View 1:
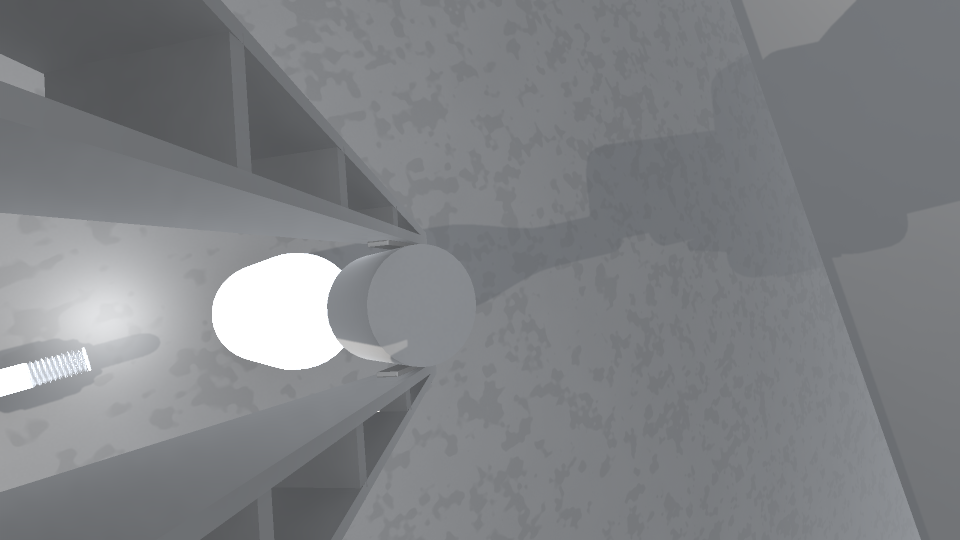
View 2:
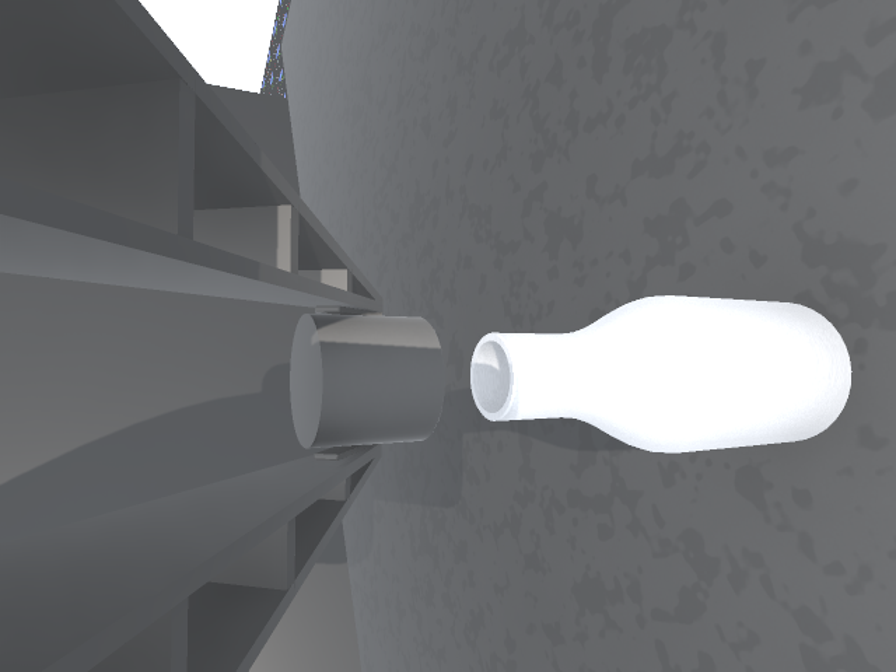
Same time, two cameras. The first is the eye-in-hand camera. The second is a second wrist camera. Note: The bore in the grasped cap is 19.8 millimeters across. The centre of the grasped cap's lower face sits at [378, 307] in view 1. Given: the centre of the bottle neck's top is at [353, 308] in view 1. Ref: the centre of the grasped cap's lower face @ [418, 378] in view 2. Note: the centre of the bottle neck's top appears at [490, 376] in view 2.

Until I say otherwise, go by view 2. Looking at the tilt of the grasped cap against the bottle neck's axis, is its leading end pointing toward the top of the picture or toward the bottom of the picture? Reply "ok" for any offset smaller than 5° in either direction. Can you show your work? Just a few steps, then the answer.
Leading end at [418, 378]
20 mm back along its center line: [315, 380]
If it were straight, that would be at [315, 380]
The difference has a component of 0.0 px toward the top of the picture
At about 5.61 px/mm, that's 0.0 / 5.61 = 0.0 mm
Its back end leans asin(0.0 / 20) = 0° that way
Answer: ok

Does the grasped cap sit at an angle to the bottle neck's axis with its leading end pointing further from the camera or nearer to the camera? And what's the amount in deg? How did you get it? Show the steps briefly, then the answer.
Leading end at [418, 378]
20 mm back along its center line: [315, 380]
If it were straight, that would be at [315, 380]
The difference has a component of 0.0 px nearer to the camera
At about 1.44 px/mm, that's 0.0 / 1.44 = 0.0 mm
Its back end leans asin(0.0 / 20) = 0° that way
Answer: 0°
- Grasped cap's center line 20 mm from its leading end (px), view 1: [420, 305]
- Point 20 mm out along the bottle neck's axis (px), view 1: [387, 306]
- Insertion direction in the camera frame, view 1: [-0.58, 0.08, 0.81]
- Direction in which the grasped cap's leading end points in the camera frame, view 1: [-0.58, 0.08, 0.81]
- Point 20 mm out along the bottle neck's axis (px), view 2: [400, 378]
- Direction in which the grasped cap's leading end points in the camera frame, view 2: [0.89, 0.01, 0.45]
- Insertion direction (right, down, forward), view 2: [0.89, 0.01, 0.45]
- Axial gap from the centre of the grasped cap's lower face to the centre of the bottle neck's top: 16.6 mm
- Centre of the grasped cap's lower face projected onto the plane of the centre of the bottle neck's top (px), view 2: [492, 377]
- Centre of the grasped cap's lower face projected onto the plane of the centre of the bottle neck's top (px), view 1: [351, 308]

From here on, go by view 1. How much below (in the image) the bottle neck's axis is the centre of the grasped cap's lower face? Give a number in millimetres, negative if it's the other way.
0.0
